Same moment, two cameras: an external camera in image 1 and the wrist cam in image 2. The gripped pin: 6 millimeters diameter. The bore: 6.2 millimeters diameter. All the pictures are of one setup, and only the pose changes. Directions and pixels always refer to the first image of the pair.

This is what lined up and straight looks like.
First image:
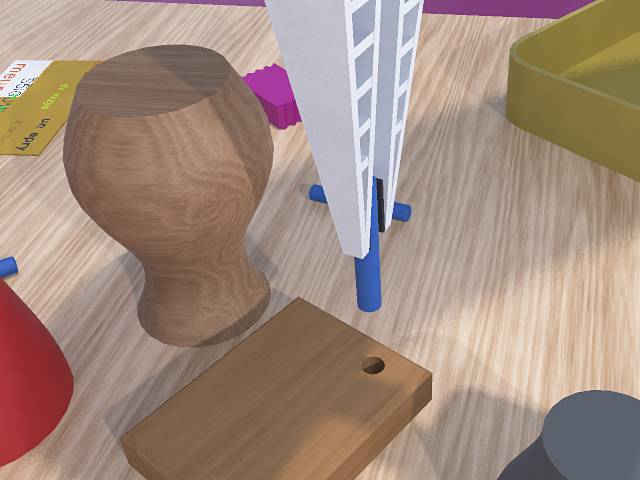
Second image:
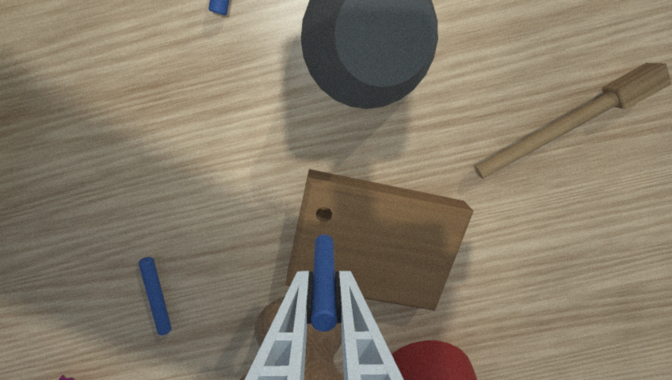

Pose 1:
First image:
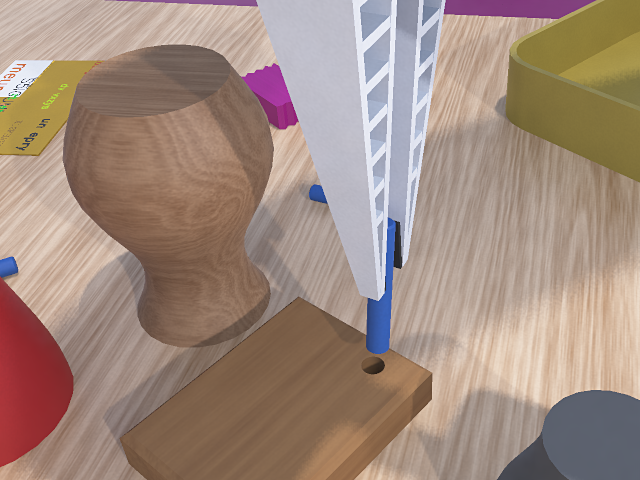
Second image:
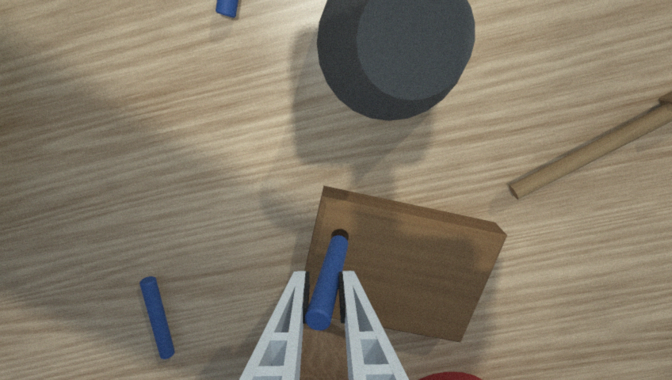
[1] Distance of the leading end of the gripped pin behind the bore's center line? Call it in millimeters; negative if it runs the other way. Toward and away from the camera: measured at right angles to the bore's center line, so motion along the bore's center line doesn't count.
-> -0.6
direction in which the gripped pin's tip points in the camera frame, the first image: [0.01, 0.85, 0.53]
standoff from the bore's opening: 7.2 mm
